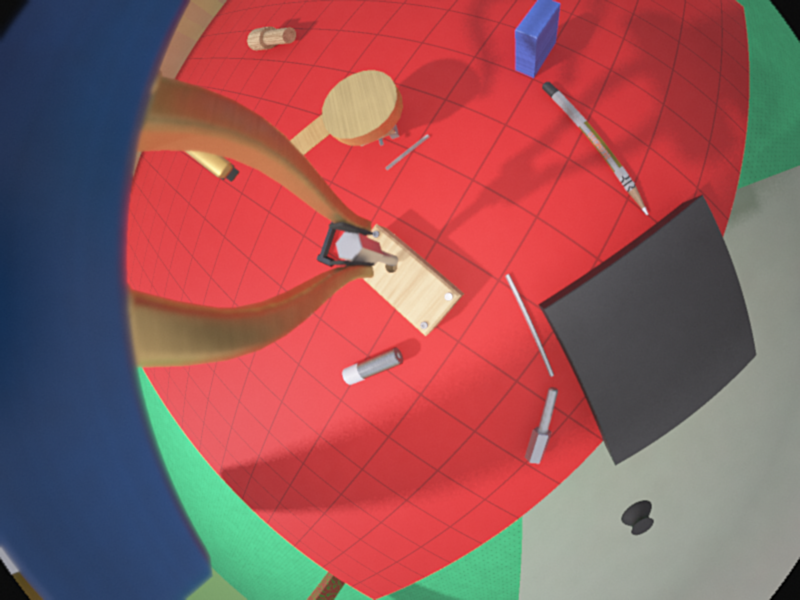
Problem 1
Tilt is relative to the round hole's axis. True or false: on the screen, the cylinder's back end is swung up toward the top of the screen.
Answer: True

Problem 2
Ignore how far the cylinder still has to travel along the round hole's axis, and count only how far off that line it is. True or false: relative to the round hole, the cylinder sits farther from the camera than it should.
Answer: False

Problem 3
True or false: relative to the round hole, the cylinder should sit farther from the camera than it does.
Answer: True

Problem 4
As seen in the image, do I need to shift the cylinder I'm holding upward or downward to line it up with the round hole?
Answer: downward

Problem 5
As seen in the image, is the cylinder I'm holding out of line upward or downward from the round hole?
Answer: upward
